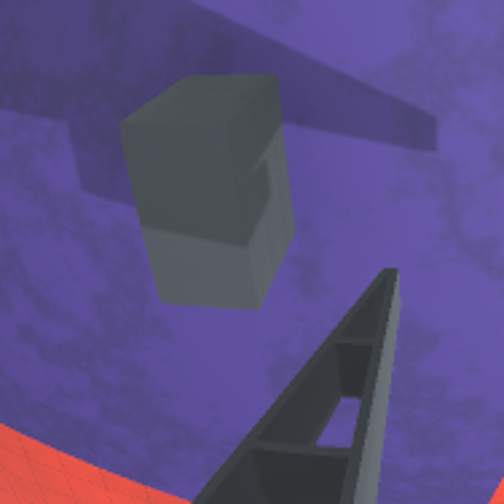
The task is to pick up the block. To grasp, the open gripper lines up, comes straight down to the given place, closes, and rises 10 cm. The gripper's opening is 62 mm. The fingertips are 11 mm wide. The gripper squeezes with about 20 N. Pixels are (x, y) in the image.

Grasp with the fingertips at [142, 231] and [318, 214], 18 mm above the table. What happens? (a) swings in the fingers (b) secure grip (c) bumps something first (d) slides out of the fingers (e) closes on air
b
